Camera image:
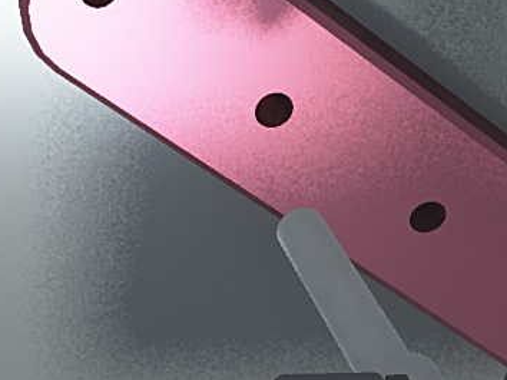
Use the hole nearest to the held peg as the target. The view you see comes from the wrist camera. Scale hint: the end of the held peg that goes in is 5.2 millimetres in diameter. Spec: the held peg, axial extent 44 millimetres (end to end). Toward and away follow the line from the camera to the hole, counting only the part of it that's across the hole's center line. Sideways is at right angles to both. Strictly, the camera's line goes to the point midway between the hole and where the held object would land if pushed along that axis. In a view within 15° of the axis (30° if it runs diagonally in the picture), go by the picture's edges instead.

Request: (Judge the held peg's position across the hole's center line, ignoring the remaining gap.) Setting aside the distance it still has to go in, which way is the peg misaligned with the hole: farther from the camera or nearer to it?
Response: Nearer

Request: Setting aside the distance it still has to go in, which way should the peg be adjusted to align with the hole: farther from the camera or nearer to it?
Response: Farther

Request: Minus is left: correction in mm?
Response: 3.1 mm

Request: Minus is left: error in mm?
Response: -3.1 mm

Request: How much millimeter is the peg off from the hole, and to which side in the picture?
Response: 3.1 mm to the left

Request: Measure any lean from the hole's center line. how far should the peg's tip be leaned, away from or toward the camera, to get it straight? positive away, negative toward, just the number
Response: +2°

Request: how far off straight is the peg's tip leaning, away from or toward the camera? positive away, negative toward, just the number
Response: -2°

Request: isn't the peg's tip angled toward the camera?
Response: yes

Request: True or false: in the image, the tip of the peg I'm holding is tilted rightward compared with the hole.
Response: False

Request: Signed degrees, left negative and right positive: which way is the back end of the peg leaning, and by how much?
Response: +4°
